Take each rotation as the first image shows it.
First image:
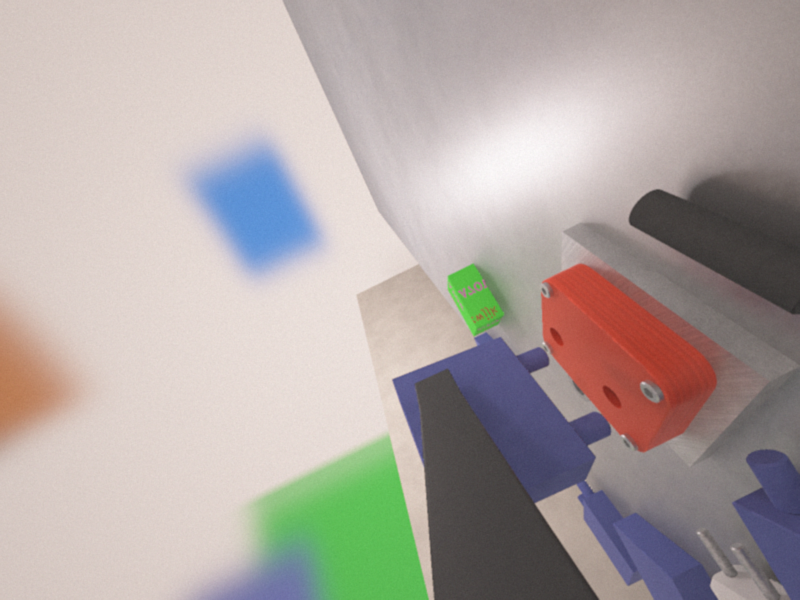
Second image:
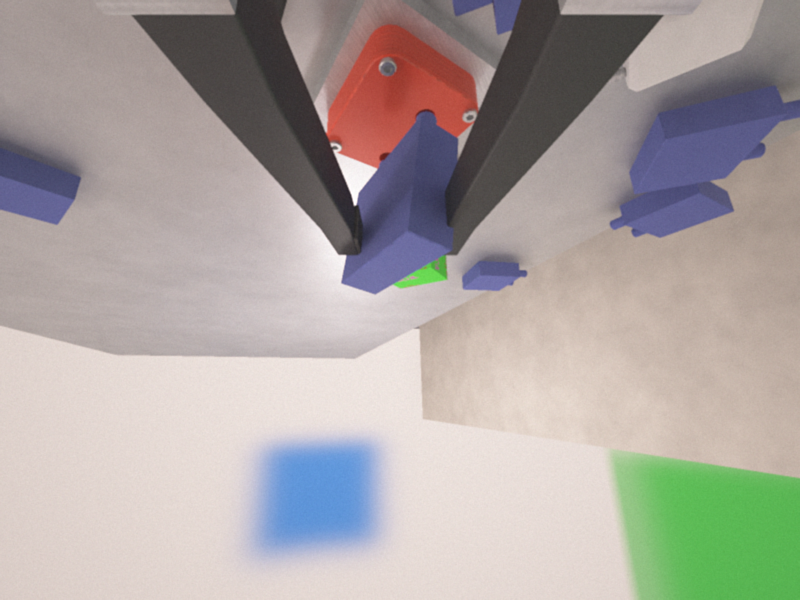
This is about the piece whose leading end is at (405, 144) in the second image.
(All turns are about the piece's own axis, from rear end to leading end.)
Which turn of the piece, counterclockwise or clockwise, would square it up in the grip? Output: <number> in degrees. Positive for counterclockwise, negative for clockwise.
31
